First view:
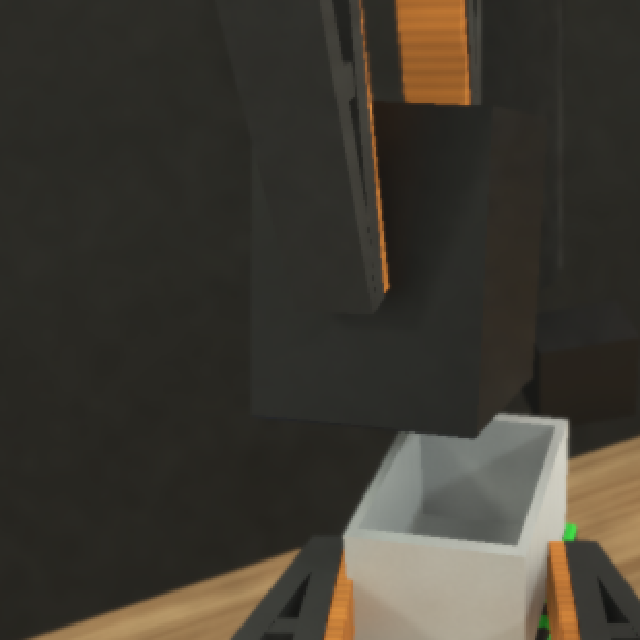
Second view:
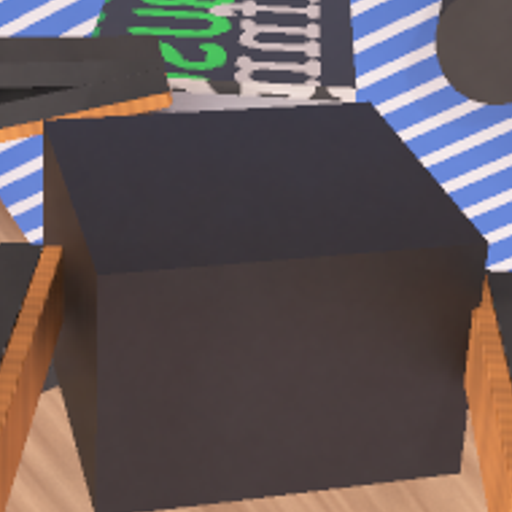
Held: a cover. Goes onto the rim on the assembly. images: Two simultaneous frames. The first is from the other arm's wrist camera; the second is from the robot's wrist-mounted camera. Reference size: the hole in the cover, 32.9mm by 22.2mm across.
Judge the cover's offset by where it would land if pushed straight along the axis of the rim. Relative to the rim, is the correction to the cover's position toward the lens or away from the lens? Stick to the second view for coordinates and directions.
Away from the lens
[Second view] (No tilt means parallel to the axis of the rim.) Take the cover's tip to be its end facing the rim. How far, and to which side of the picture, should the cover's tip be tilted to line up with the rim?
17° to the right
